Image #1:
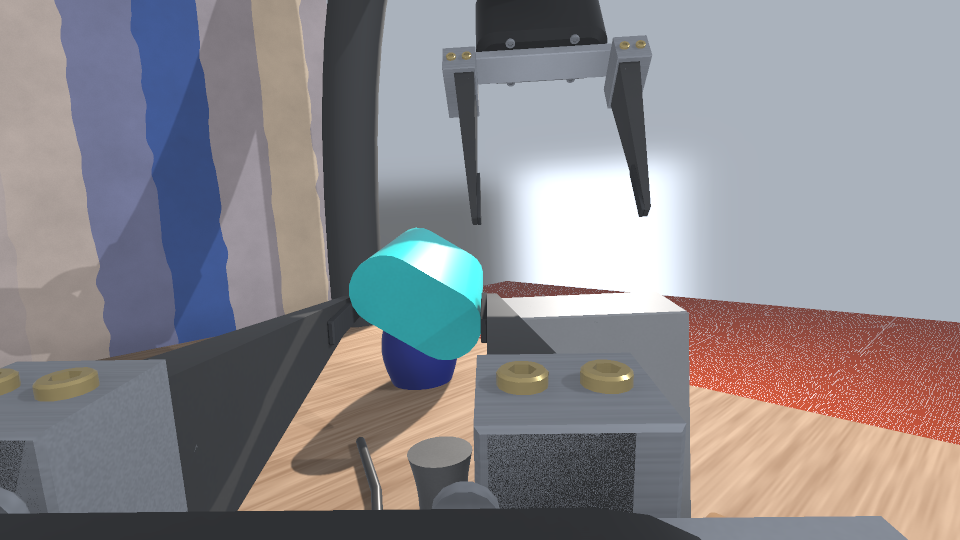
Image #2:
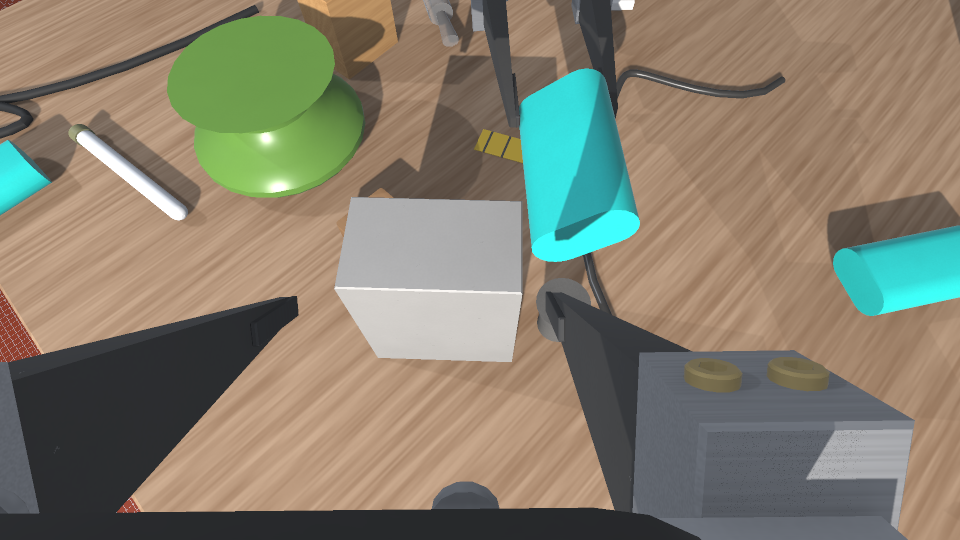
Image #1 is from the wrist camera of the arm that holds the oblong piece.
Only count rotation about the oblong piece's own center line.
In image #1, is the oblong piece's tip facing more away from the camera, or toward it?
away

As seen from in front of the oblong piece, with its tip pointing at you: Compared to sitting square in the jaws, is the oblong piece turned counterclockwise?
yes

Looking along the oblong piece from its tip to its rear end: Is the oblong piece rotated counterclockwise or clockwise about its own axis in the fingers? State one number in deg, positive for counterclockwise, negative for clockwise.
+32
